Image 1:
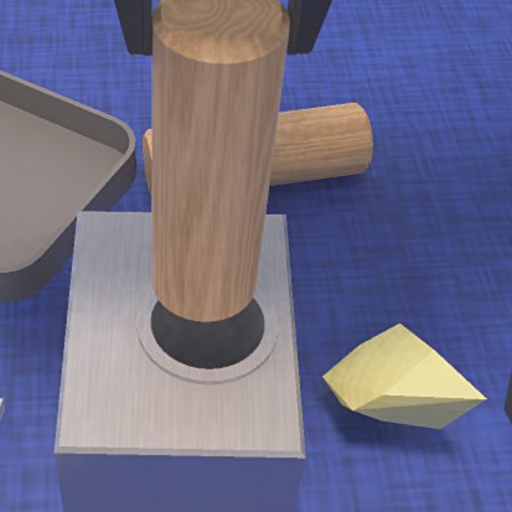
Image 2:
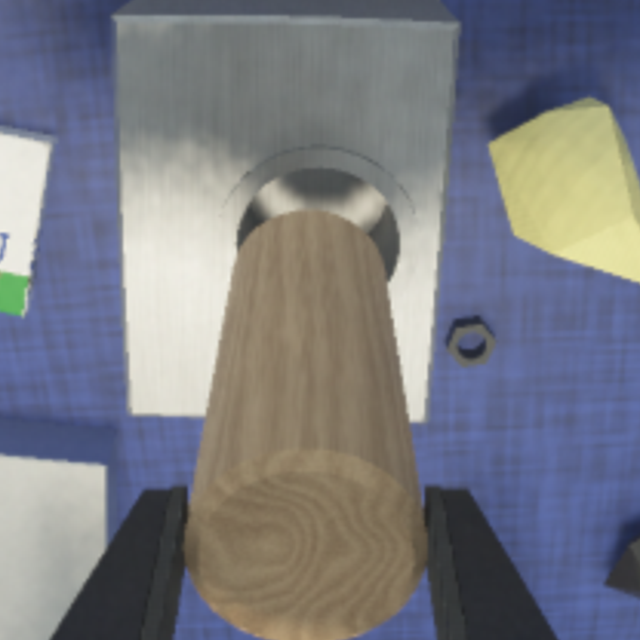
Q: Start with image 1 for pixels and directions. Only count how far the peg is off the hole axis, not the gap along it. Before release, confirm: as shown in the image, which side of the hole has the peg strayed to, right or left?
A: Left
